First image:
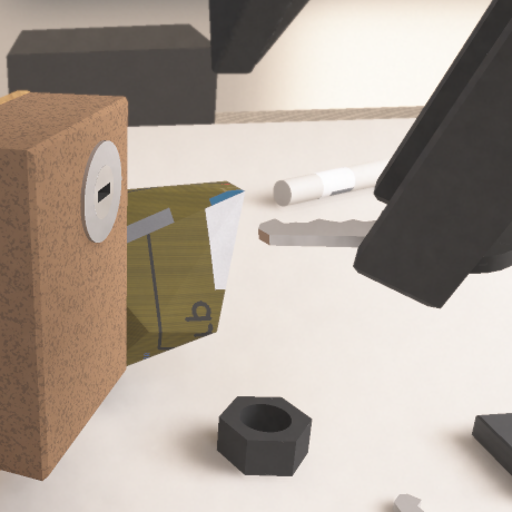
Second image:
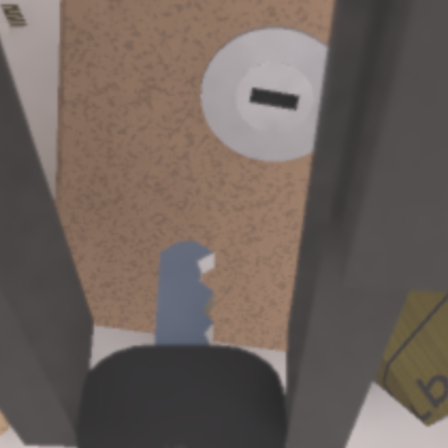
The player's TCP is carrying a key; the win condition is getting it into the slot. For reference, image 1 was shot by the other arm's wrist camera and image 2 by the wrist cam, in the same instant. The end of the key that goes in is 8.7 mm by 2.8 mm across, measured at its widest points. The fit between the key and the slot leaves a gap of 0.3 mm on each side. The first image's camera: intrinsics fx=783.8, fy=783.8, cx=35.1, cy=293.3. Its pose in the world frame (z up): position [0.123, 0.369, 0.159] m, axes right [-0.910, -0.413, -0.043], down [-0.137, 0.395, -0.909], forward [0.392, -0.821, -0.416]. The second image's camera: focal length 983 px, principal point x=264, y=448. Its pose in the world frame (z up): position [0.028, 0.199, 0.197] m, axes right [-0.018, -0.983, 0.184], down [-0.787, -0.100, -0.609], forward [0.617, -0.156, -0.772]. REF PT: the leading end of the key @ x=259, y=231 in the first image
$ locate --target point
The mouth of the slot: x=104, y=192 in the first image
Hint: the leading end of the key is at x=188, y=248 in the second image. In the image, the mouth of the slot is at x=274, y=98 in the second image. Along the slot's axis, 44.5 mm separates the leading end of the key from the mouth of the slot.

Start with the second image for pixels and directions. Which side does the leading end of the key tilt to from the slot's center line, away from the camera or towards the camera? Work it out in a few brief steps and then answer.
If it were straight, the key would be seen about 40° from end-on
It's seen about 35° from end-on
Its rear end leans 40 - 35 = 5° towards the camera, so its leading end points away from the camera
Final answer: away
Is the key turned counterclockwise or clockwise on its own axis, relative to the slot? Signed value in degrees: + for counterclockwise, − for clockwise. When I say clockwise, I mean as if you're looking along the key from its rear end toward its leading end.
8
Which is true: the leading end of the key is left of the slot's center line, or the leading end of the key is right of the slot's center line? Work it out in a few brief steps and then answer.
Leading end at x=188, y=248, slot at x=274, y=98
Gap along the axis ≈ 44.5 mm
Pushed straight in, it lands at x=201, y=92
Its miss has a component of 73.0 px left
Scale that way ≈ 5.33 px/mm
Offset = 73.0 / 5.33 = 13.7 mm
Final answer: left
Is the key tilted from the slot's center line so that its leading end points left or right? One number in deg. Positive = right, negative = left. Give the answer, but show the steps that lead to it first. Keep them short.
Leading end at x=188, y=248
30 mm back along its center line: x=184, y=375
If it were straight, that would be at x=176, y=389
The difference has a component of 7.9 px right
At about 7.21 px/mm, that's 7.9 / 7.21 = 1.1 mm
Its rear end leans asin(1.1 / 30) = 2° that way, so its leading end points left
Final answer: -2
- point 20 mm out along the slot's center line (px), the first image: x=175, y=199
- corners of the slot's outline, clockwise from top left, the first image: x=97, y=191, x=110, y=181, x=110, y=193, x=97, y=203
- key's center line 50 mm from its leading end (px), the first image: x=505, y=234
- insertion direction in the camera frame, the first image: [-0.90, -0.15, 0.41]
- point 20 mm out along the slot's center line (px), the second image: x=274, y=163
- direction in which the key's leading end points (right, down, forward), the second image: [-0.03, -0.73, 0.69]
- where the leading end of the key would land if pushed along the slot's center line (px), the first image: x=84, y=211
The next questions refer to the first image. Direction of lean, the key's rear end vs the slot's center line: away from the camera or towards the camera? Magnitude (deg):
0 degrees
